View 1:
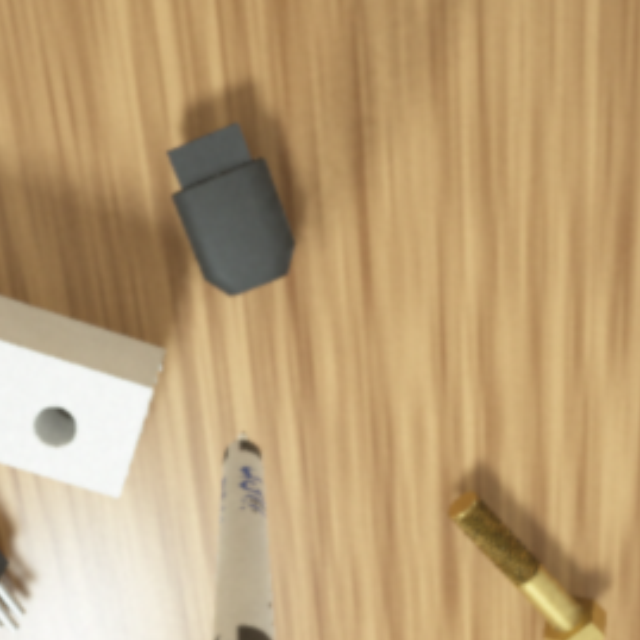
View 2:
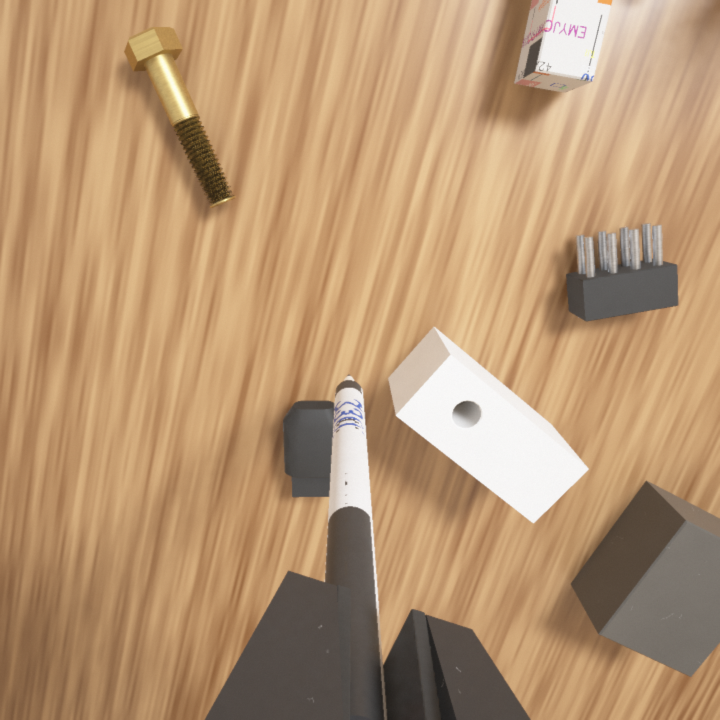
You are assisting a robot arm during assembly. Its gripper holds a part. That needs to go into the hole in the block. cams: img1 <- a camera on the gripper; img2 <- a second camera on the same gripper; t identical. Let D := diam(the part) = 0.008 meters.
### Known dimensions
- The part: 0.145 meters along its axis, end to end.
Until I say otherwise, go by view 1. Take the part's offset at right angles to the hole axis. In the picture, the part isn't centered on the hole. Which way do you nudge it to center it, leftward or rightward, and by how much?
Leftward, 39 mm
